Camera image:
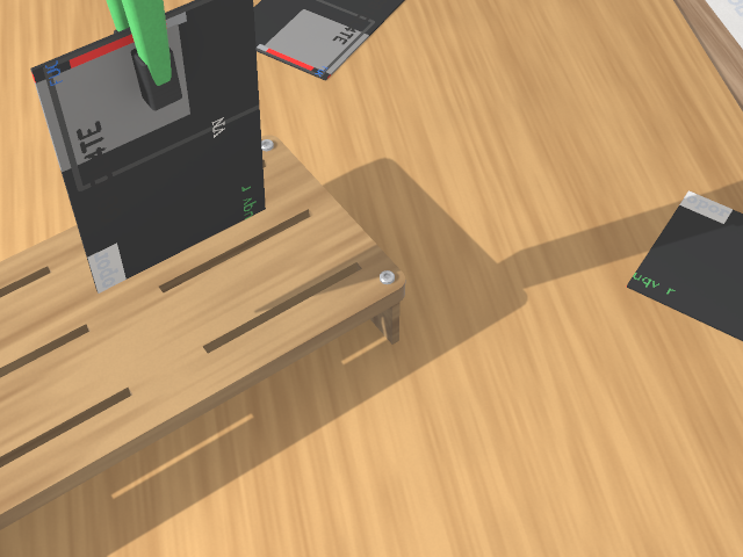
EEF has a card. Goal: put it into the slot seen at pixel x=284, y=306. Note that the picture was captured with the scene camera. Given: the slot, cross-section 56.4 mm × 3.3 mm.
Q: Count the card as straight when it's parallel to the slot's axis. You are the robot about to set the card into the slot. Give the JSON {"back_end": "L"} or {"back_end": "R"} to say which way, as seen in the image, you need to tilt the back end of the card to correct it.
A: {"back_end": "L"}

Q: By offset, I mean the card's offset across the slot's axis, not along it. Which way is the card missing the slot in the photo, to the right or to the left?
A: It's missing it to the left.

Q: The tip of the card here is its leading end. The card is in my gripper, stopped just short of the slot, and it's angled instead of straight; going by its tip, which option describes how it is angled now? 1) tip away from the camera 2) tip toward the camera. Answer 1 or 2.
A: 1

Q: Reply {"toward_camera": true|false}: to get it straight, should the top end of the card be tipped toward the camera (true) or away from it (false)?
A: {"toward_camera": false}

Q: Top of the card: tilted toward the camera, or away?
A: Toward
